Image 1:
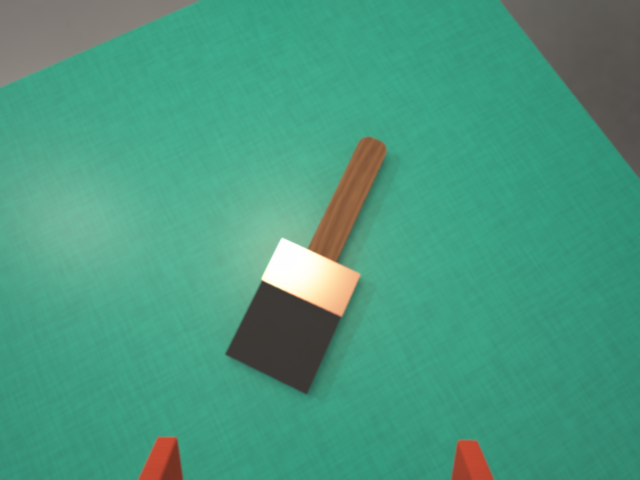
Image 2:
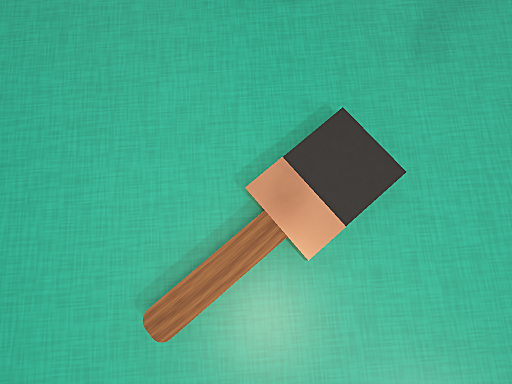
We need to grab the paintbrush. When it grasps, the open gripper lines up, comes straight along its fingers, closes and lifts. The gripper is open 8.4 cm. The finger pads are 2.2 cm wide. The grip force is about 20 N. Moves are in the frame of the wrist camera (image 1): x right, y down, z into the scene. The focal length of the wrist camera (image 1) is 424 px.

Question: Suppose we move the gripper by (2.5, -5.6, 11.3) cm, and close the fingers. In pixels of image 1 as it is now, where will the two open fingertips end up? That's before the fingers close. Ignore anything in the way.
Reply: (288, 265) and (433, 266)

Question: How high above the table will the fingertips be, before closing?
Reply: 0.8 cm

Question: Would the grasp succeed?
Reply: No

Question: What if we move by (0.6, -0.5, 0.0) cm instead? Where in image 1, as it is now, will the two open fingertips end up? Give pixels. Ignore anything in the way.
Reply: (201, 450) and (471, 453)

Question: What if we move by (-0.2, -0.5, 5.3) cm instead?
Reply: (217, 390) and (409, 392)

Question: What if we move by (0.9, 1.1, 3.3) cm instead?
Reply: (233, 450) and (449, 452)
